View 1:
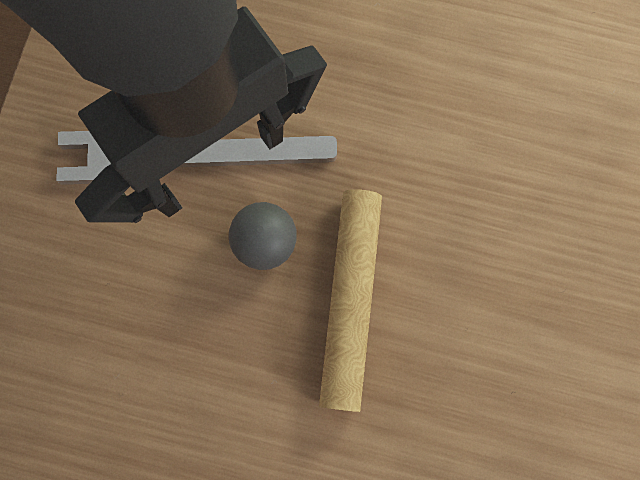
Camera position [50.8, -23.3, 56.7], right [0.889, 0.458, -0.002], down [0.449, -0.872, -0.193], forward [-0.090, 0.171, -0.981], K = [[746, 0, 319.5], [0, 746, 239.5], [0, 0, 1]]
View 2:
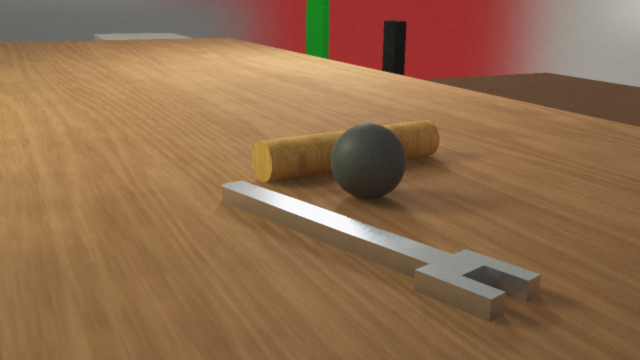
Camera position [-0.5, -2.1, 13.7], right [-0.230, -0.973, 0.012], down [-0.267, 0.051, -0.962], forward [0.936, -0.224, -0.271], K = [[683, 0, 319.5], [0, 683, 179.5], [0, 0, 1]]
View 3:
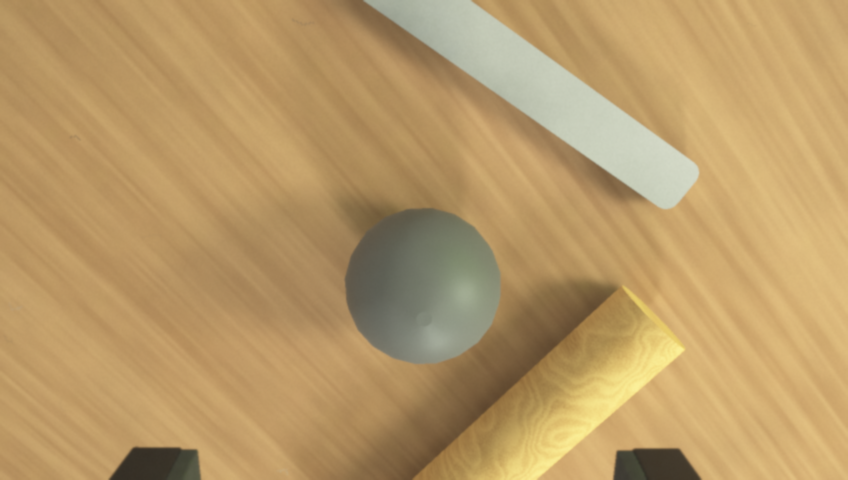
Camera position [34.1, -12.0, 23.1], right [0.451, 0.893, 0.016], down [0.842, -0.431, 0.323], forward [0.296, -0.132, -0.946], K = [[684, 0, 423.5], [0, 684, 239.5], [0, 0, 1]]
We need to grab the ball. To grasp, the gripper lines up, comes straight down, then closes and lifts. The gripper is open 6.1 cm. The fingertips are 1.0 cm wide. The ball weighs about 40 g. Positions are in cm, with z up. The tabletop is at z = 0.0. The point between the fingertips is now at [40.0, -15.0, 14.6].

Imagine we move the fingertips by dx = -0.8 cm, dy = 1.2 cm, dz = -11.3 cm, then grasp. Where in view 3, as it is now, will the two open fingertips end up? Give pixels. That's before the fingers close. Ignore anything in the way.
[331, 194] and [534, 196]

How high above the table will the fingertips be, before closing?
3.3 cm

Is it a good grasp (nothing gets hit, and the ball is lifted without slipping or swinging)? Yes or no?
No

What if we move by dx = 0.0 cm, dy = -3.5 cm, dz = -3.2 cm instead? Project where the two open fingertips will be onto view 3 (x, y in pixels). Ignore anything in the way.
[98, 439] and [404, 440]

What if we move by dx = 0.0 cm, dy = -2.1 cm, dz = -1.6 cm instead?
[123, 464] and [473, 465]

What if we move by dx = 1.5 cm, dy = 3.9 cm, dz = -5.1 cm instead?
[460, 307] and [738, 309]

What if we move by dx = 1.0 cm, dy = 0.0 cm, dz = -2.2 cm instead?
[267, 437] and [598, 438]
